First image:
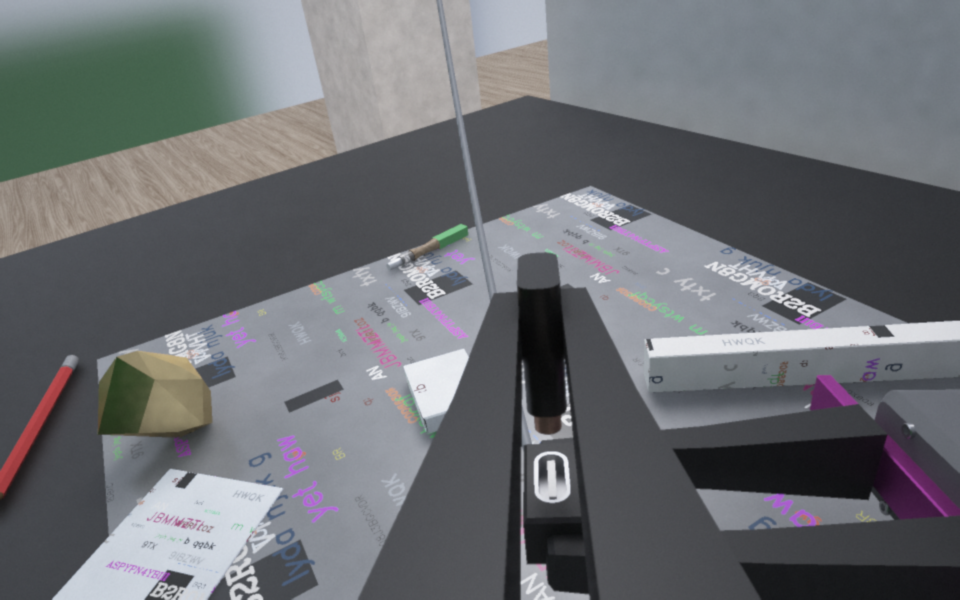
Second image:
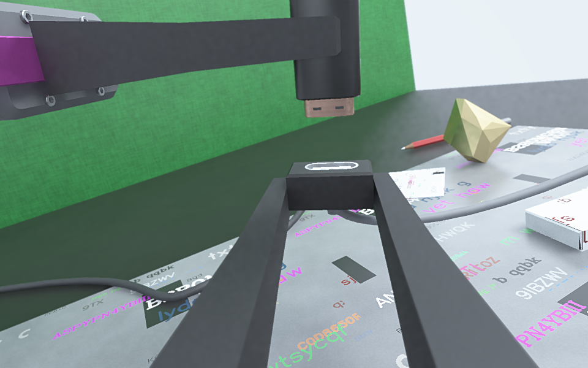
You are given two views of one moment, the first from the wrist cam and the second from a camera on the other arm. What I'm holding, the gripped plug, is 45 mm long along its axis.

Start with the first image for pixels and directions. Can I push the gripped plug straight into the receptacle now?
Yes. It's lined up and straight, so slide it straight in.

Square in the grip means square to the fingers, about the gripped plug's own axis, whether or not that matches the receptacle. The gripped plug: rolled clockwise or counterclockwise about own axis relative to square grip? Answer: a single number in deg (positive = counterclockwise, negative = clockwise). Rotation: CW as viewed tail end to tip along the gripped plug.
0

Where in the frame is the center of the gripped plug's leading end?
(547, 414)

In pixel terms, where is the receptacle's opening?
(551, 475)

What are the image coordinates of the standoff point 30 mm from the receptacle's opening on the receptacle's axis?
(545, 390)

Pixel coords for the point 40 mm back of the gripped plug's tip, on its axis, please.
(538, 285)

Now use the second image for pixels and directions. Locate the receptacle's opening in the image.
(331, 165)

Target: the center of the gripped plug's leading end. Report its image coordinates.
(329, 115)

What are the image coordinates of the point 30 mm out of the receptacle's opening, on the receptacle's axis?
(328, 95)

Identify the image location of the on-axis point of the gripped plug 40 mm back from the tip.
(324, 9)

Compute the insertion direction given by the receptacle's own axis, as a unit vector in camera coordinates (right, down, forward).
[0.07, 0.94, 0.33]

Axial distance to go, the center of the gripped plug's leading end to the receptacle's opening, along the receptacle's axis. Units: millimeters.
22 mm

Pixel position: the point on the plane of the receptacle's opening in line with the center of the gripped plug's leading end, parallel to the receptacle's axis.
(331, 165)

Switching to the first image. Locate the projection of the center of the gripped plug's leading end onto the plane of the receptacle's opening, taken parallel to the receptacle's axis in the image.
(551, 475)
